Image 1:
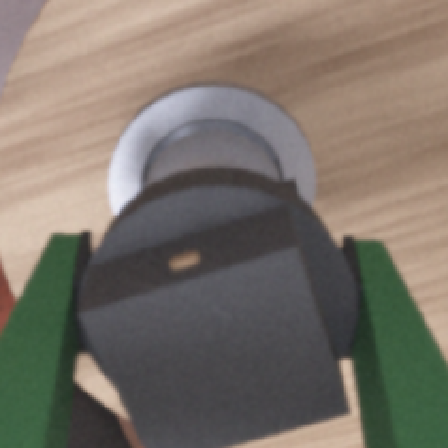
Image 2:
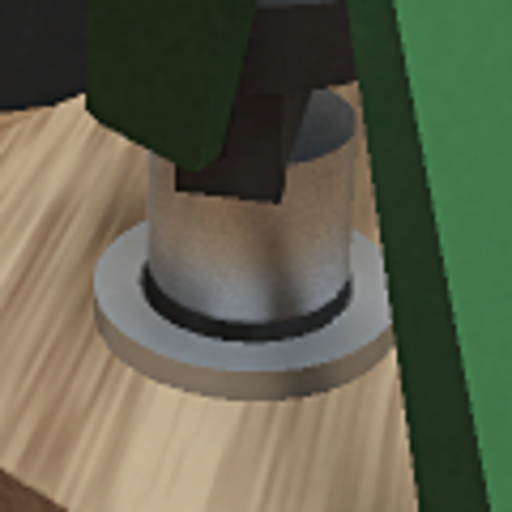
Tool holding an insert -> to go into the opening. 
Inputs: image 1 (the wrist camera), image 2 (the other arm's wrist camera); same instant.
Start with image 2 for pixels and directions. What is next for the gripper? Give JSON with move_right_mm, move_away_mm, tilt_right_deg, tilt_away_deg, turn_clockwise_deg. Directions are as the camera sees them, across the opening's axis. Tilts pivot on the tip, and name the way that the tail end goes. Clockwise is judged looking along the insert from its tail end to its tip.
{"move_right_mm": -0.2, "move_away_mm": 0.0, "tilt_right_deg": 0, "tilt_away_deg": 0, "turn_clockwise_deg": 0}
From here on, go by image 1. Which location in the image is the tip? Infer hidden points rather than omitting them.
(213, 192)
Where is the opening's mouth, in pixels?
(212, 188)
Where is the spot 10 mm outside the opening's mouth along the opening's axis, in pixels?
(213, 207)
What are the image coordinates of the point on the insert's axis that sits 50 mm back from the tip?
(217, 308)
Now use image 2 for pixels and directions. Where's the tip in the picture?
(248, 268)
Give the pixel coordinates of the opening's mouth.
(246, 279)
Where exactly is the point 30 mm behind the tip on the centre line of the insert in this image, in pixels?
(252, 85)
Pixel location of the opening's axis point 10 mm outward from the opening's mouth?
(247, 220)
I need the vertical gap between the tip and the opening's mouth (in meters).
0.0019 m
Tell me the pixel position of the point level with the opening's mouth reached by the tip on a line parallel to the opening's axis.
(247, 279)
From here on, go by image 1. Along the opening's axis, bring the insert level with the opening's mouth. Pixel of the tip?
(213, 189)
